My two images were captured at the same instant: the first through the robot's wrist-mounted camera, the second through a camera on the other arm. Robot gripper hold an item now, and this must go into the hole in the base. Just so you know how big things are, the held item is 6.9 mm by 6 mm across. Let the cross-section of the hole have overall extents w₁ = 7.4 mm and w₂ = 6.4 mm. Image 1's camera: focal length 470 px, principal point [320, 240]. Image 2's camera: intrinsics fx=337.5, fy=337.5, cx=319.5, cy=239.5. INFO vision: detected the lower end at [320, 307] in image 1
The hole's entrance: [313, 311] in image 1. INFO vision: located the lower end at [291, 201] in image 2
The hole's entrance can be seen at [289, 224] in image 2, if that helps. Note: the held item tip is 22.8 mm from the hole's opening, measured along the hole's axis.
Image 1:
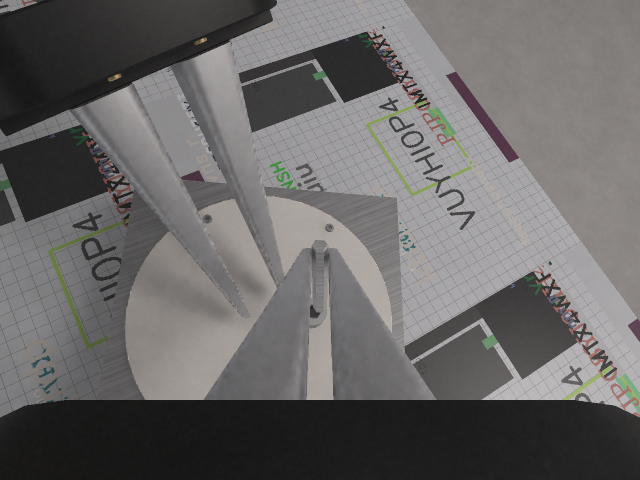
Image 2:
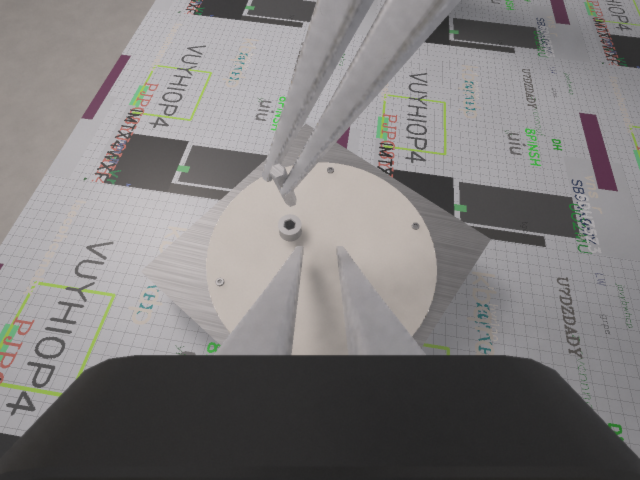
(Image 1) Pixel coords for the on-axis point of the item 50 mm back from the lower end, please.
[320, 246]
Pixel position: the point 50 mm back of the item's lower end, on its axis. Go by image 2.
[277, 171]
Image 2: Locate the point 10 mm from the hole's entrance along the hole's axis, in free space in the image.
[288, 216]
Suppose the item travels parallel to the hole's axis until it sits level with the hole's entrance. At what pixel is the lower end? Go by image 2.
[293, 221]
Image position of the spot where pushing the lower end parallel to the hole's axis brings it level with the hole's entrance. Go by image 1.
[313, 317]
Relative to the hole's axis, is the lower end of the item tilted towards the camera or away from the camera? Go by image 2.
Away
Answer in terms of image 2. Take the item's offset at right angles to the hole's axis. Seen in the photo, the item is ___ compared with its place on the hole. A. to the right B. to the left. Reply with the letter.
A
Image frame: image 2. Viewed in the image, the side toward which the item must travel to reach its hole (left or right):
Left
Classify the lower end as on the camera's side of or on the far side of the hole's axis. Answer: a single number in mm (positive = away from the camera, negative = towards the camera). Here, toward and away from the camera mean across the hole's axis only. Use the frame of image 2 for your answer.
2.1
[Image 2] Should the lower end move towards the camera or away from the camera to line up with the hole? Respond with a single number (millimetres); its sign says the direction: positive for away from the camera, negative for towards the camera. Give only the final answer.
-2.1
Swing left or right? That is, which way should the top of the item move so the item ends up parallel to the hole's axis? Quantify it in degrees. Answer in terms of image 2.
Right, 5°
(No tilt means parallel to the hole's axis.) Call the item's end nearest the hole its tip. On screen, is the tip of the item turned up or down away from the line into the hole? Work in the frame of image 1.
down
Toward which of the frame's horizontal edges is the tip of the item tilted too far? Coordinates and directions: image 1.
Toward the bottom edge
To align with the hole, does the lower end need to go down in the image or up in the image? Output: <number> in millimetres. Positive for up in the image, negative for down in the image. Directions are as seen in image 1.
3.1
